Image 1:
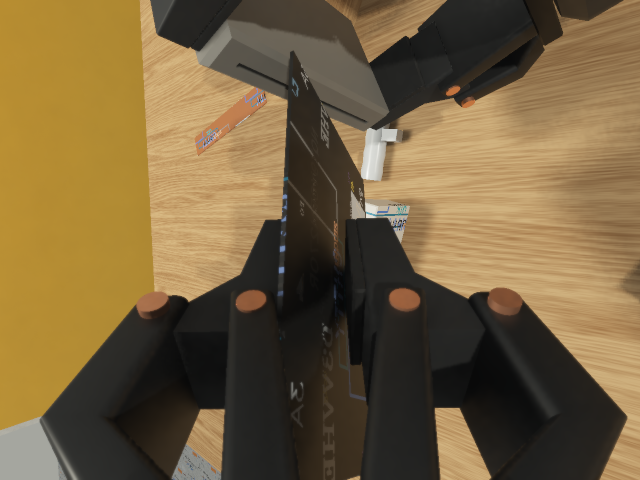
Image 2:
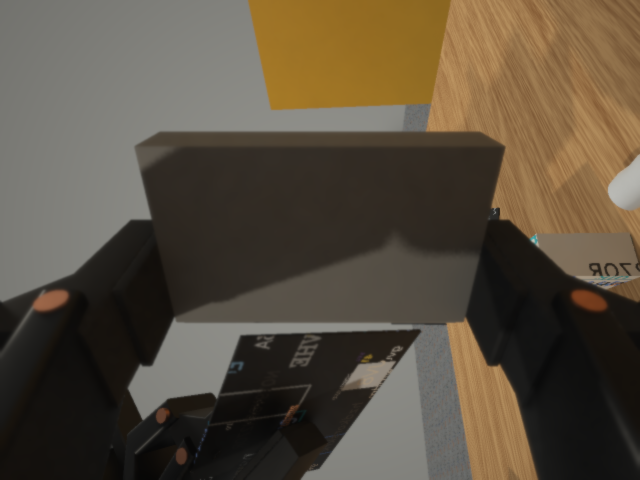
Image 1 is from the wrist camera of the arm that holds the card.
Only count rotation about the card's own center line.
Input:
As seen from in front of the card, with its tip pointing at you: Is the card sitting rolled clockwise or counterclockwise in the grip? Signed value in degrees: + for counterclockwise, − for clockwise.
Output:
-21.9

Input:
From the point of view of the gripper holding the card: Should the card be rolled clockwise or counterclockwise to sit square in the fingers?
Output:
Clockwise

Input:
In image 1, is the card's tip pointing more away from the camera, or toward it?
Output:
Away

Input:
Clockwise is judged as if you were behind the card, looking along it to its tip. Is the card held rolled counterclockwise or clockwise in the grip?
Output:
Counterclockwise
